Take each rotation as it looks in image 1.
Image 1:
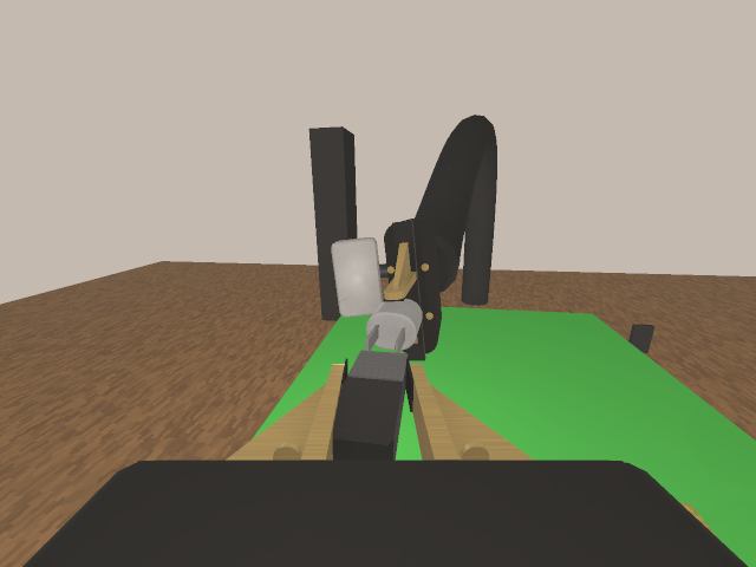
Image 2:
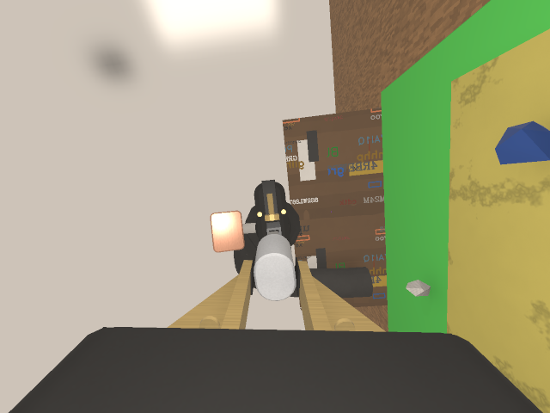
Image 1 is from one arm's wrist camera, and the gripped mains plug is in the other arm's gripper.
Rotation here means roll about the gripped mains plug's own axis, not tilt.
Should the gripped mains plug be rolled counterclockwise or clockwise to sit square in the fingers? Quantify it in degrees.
Counterclockwise, 8°
